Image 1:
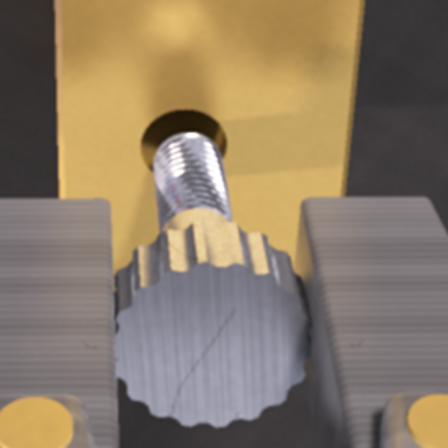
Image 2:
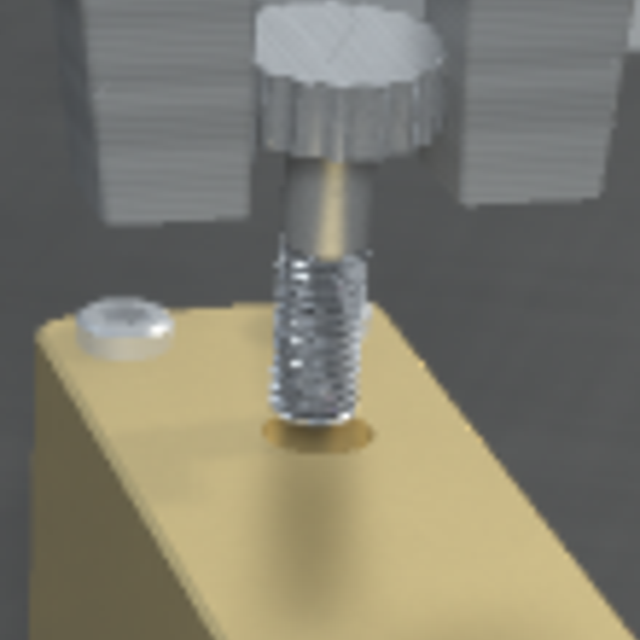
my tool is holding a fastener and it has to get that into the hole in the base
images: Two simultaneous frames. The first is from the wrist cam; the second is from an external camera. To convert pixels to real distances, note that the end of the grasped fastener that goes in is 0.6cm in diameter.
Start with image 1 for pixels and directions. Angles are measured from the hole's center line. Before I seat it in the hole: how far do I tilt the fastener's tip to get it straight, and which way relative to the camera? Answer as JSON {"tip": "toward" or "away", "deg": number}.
{"tip": "toward", "deg": 4}

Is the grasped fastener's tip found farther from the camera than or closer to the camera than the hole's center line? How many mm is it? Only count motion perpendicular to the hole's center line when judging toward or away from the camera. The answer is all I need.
farther, 0.6 mm

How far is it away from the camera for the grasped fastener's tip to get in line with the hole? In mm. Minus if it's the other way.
-0.6
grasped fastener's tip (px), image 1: (187, 161)
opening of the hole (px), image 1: (183, 146)
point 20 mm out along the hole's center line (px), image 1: (201, 291)
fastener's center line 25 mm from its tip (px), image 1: (210, 335)
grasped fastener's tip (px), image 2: (312, 408)
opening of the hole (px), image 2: (318, 432)
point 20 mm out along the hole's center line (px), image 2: (330, 149)
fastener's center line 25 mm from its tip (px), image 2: (336, 62)
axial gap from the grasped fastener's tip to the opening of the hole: 1.5 mm
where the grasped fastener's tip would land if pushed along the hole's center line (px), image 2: (312, 429)
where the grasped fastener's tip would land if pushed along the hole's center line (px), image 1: (186, 151)
